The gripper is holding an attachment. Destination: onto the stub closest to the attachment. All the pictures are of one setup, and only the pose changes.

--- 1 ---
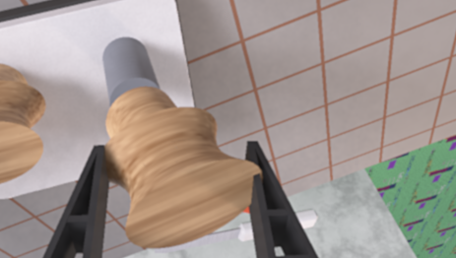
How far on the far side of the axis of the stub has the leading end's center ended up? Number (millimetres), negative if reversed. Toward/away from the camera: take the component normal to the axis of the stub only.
0.0

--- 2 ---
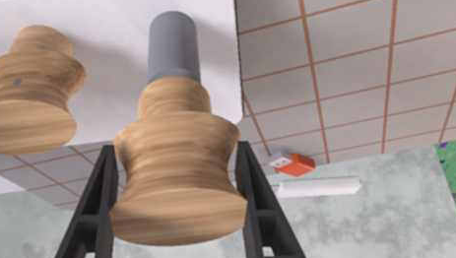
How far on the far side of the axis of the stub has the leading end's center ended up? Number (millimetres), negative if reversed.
0.0
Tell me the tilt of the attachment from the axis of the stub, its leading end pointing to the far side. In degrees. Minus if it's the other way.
0

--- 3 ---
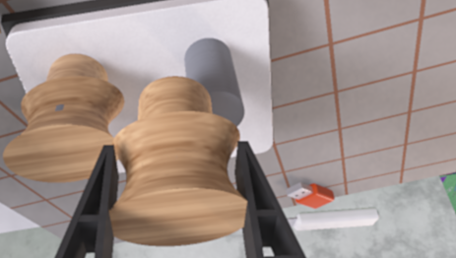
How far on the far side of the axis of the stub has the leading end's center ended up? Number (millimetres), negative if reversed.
-6.5
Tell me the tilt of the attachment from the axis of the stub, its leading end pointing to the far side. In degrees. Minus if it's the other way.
-5

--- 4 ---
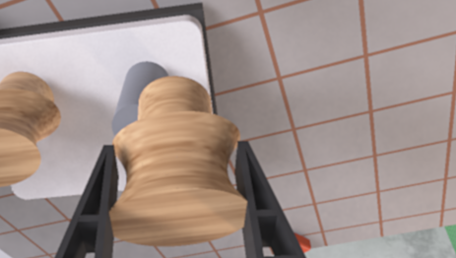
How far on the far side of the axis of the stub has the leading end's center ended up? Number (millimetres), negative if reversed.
-12.8
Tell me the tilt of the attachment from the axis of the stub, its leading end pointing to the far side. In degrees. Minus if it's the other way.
-12
